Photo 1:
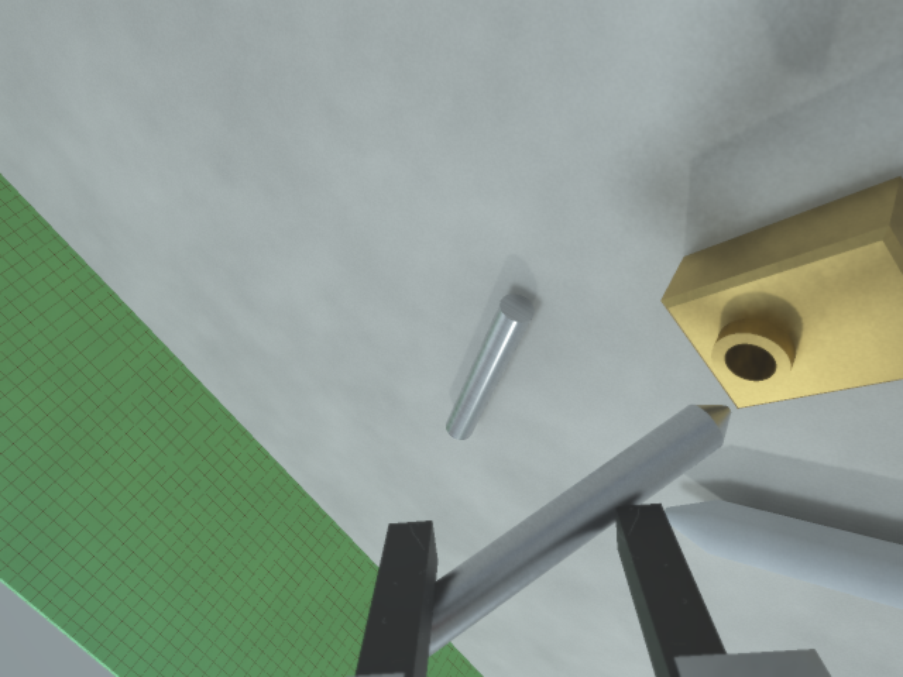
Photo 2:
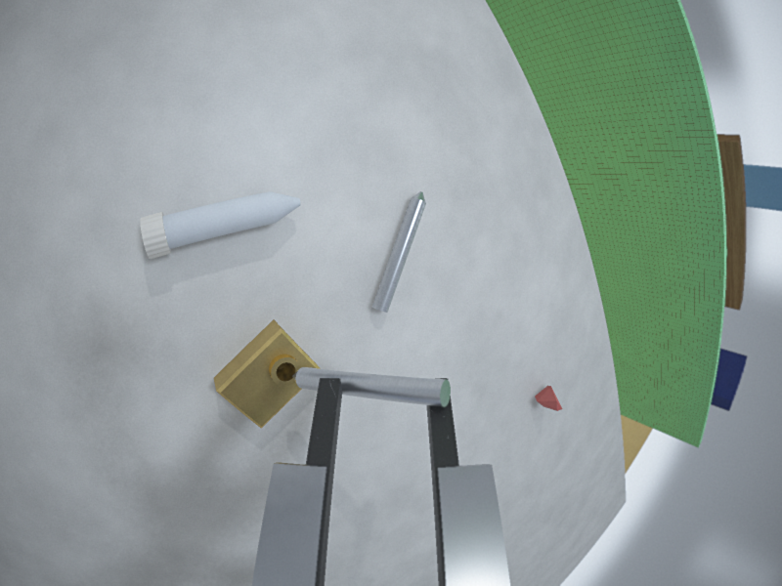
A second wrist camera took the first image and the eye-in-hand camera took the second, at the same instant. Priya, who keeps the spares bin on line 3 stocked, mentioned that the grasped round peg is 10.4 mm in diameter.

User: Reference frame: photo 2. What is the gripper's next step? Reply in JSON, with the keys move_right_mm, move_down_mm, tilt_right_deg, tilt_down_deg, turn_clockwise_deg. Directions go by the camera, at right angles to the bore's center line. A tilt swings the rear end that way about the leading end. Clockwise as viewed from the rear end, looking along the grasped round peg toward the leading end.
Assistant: {"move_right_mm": -1.2, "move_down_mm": 2.5, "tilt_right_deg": -30, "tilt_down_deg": 9, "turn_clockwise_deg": 0}
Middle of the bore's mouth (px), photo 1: (750, 362)
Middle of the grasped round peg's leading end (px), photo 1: (727, 409)
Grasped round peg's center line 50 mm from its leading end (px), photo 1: (531, 548)
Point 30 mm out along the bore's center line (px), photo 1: (711, 466)
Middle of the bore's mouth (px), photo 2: (286, 372)
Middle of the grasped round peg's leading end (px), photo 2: (294, 376)
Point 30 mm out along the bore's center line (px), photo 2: (303, 396)
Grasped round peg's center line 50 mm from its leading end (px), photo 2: (381, 387)
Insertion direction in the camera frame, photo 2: [-0.50, -0.19, 0.85]
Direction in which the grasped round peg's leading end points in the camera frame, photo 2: [-0.86, 0.04, 0.51]
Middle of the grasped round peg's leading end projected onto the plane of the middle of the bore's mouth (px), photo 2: (287, 367)
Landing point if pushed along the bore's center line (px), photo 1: (742, 369)
